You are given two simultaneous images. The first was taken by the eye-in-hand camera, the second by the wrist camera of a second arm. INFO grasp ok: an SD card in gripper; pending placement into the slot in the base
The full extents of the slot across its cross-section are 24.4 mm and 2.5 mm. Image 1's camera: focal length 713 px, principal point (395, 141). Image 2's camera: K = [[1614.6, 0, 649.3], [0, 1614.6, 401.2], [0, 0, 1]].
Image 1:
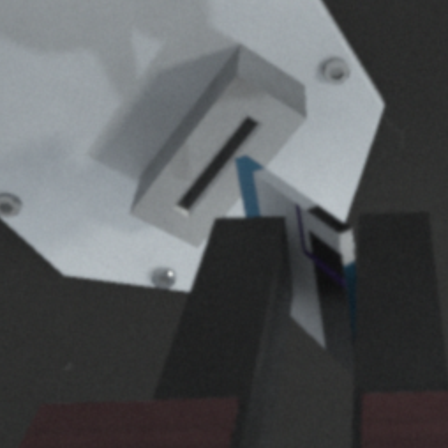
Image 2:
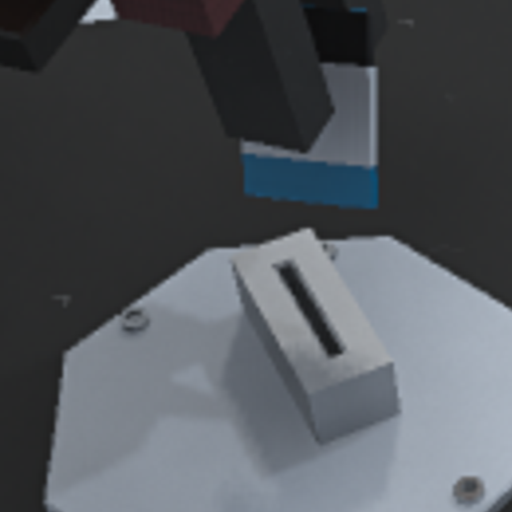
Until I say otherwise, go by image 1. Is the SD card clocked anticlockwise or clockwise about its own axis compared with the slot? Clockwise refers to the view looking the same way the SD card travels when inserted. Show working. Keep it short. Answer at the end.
Across its leading end, its midline runs from (245, 222) to (257, 218)
Matched to the slot, that would run from (246, 218) to (256, 222)
So it's rolled about 41° anticlockwise
Answer: Anticlockwise
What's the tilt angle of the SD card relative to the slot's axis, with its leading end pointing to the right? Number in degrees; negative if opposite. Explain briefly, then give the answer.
Leading end at (251, 220)
30 mm back along its center line: (346, 300)
If it were straight, that would be at (243, 357)
The difference has a component of 97.2 px to the right
At about 7.37 px/mm, that's 97.2 / 7.37 = 13.2 mm
Its tail end leans asin(13.2 / 30) = 26° that way, so its leading end points to the left
Answer: -26
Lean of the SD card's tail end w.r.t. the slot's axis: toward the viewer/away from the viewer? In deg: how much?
Toward, 16°
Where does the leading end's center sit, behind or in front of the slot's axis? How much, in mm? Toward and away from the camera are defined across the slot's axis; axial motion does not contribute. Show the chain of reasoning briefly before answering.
Image 1: leading end at (251, 220), slot at (216, 167)
Image 2: leading end at (310, 201), slot at (309, 307)
Let g be the gap along the axis, d the offset away from image 1's camera, and s the offset to the right in image 1
s ≈ 7.1 mm
In image 1 it looks 8.1 mm out along the axis: 0.55 g + 0.83 d - 0.04 s = 8.1
In image 2 it looks 17.5 mm out along the axis: 0.7 g - 0.52 d + 0.48 s = 17.5
Solving: g = 18.5 mm, d = -2.2 mm
Answer: In front, 2.2 mm
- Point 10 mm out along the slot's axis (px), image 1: (211, 198)
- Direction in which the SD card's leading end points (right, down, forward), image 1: [-0.59, -0.28, 0.76]
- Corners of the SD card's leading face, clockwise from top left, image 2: (244, 194), (251, 192), (377, 207), (371, 209)
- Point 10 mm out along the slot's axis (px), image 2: (300, 266)
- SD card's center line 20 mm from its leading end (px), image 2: (306, 81)
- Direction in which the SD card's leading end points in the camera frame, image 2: [-0.04, 0.94, 0.33]
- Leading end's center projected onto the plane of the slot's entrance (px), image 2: (325, 278)
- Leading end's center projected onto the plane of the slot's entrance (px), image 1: (254, 161)
